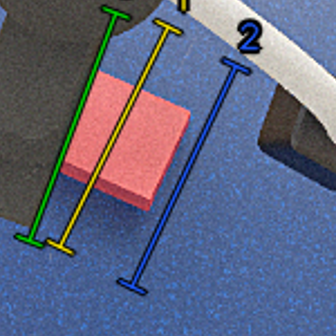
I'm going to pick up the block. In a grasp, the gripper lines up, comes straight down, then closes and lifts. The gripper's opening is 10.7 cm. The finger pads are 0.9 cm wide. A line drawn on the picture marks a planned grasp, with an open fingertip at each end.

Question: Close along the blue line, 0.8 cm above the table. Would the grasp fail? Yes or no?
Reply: Yes
